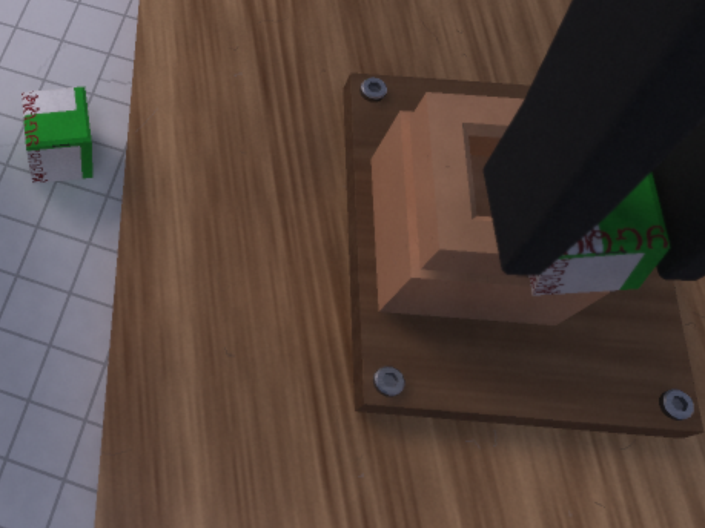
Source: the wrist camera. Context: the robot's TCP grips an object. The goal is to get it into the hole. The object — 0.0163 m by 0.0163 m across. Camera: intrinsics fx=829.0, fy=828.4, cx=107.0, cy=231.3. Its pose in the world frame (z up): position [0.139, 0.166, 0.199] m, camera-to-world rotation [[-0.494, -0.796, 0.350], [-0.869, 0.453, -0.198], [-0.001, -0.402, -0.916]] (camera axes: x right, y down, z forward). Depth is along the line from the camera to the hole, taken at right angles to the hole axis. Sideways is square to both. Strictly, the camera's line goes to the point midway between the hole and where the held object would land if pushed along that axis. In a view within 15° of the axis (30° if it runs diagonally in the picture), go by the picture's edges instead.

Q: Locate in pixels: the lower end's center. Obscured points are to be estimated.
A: [575, 250]
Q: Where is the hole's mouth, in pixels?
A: [522, 173]
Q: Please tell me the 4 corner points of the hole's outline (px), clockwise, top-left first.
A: [472, 130], [563, 137], [576, 218], [480, 211]
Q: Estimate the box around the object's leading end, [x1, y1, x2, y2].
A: [523, 209, 630, 291]
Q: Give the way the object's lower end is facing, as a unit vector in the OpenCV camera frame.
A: [0.31, 0.38, 0.87]
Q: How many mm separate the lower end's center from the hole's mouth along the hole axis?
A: 15.0 mm
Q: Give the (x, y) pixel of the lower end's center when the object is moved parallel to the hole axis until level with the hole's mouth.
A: [535, 279]
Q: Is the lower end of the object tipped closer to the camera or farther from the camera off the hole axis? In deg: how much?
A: farther, 14°
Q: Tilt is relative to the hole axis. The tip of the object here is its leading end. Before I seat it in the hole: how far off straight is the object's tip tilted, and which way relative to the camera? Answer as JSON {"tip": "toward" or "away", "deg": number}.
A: {"tip": "away", "deg": 14}
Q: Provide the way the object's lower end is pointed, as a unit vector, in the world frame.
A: [-0.15, -0.27, -0.95]
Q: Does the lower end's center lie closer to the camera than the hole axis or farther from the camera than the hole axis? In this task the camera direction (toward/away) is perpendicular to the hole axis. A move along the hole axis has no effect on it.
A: closer
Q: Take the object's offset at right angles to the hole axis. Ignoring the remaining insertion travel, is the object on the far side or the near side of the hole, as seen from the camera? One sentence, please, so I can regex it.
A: It is on the near side.
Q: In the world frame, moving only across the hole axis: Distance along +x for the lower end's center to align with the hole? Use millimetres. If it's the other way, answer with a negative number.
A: 19.0
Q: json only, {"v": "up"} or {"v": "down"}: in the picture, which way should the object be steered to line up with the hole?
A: {"v": "up"}
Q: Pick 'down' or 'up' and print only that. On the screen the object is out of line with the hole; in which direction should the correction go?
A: up
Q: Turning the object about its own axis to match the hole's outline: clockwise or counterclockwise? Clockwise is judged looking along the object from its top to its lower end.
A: clockwise
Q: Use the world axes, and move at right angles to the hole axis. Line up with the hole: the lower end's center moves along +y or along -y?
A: -y
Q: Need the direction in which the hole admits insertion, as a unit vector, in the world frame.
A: [0.00, 0.00, -1.00]
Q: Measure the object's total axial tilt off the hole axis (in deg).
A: 18°
